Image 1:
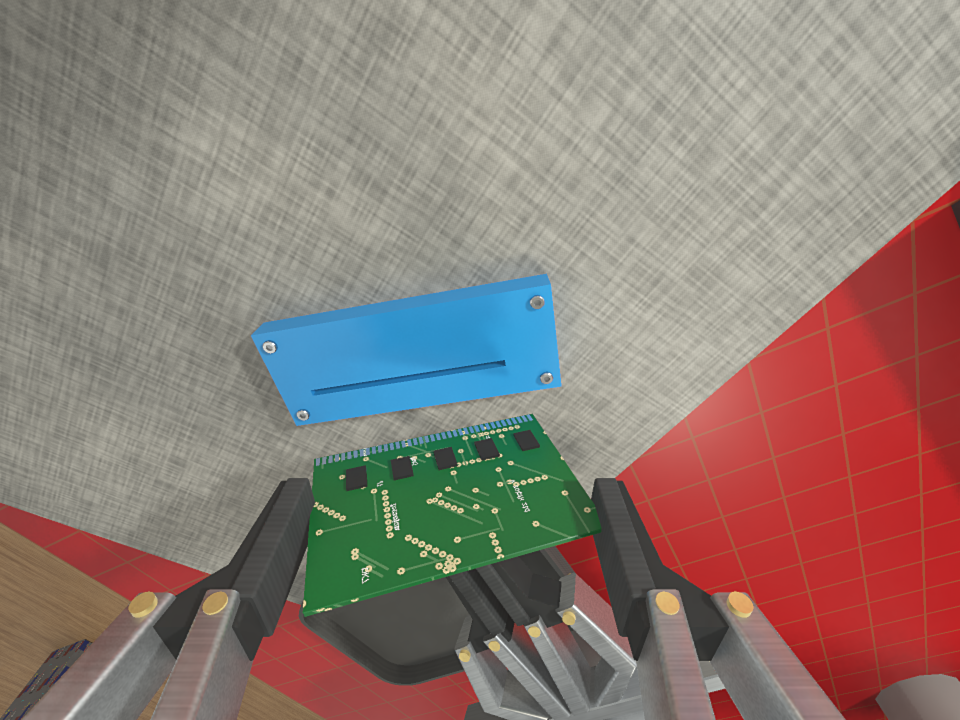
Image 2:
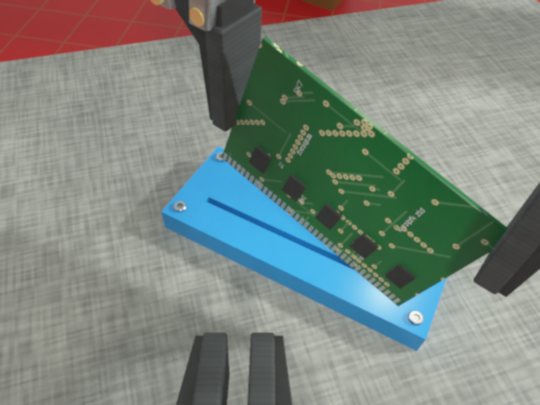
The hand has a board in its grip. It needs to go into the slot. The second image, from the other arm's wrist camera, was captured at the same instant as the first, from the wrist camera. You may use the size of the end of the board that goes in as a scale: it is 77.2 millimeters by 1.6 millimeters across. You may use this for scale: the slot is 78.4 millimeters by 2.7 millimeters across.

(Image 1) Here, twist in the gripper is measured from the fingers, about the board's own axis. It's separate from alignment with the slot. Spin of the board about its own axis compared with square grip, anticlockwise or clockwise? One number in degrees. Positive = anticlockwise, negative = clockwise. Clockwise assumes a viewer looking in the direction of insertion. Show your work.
Across its leading end, its midline runs from (320, 459) to (528, 415)
Square in the fingers, that would run from (319, 455) to (528, 419)
So it's rolled about 2° anticlockwise
=> 2
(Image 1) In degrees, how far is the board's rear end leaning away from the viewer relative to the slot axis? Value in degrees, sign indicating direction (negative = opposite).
-6
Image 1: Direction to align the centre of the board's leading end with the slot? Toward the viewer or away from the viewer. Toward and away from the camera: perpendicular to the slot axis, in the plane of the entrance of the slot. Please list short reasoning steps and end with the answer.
Image 1: leading end at (429, 436), slot at (406, 378)
Image 2: leading end at (308, 228), slot at (290, 237)
Let g be the gap along the axis, d the offset away from image 1's camera, and s the offset to the right in image 1
s ≈ 12.7 mm
In image 1 it looks 17.6 mm out along the axis: 0.56 g + 0.82 d - 0.05 s = 17.6
In image 2 it looks 3.7 mm out along the axis: 0.56 g - 0.59 d - 0.58 s = 3.7
Solving: g = 25.1 mm, d = 5.1 mm
=> Toward
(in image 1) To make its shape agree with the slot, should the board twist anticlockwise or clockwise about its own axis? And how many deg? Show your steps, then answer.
Across its leading end, its midline runs from (320, 459) to (528, 415)
Matched to the slot, that would run from (324, 471) to (527, 404)
So it's rolled about 8° clockwise
=> Anticlockwise, 8°
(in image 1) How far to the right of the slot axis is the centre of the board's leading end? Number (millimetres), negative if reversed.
12.7
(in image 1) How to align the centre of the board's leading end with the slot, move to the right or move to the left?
Left
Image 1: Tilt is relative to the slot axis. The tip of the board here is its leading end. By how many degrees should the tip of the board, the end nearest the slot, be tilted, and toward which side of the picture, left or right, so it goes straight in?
15° to the right
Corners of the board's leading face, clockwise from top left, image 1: (319, 457), (528, 414), (528, 417), (320, 460)
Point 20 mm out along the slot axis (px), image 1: (398, 409)
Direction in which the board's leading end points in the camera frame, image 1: [-0.28, -0.45, 0.85]
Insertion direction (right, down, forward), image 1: [0.00, -0.51, 0.86]
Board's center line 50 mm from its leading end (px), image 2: (377, 142)
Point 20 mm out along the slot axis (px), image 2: (294, 206)
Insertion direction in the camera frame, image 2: [-0.04, 0.62, 0.78]
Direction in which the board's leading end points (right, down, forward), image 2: [-0.28, 0.48, 0.83]
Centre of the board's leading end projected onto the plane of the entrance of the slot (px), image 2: (301, 266)
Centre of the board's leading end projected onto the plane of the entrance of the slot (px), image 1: (436, 395)
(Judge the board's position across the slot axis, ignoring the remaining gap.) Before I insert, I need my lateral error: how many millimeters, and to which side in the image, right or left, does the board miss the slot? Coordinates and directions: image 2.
5.8 mm, right
